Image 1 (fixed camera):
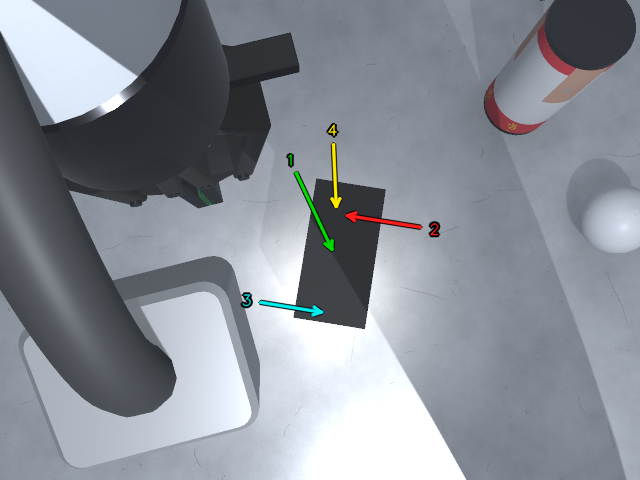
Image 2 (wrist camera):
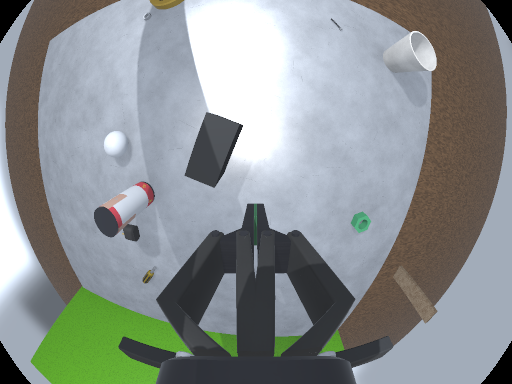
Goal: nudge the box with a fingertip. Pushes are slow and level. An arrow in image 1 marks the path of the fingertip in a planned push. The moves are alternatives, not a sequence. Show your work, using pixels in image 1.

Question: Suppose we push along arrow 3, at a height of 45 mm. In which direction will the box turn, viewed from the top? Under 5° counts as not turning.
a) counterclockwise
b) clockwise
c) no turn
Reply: Center of mass: (337, 258)
Path: (260, 302) to (321, 312)
Looking along the push, its line passes 40 mm right of the center of mass.
Pushing on the right turns it counterclockwise.
Answer: a

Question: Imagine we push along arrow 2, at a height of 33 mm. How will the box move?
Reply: Center of mass: (337, 258)
Path: (420, 227) to (347, 215)
Looking along the push, its line passes 34 mm right of the center of mass.
Pushing on the right turns it counterclockwise.
Answer: It slides, and turns counterclockwise by about 45° (seen from above).
